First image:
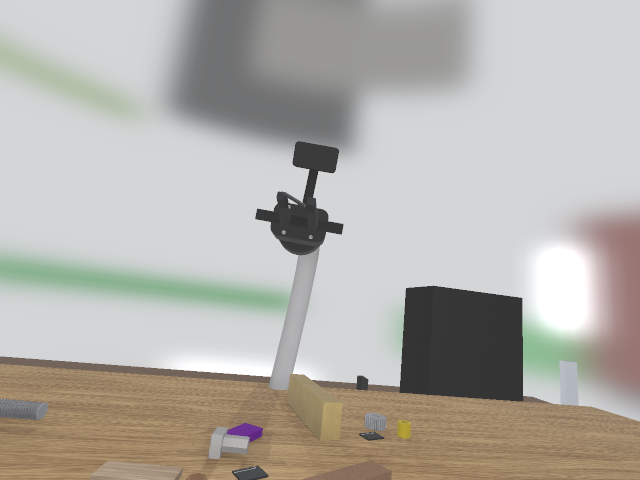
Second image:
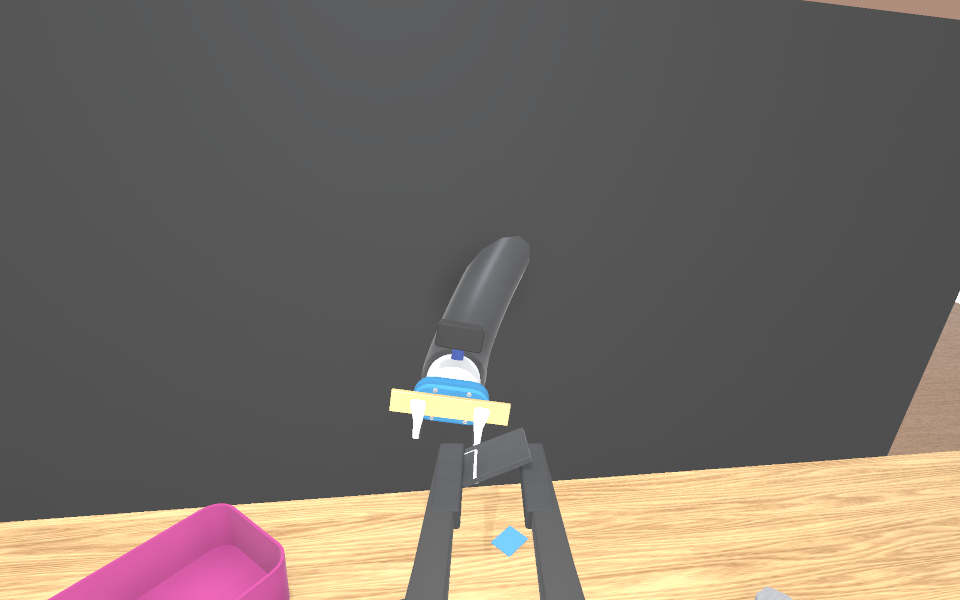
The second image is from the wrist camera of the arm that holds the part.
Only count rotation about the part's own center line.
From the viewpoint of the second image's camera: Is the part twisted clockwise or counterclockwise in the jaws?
counterclockwise
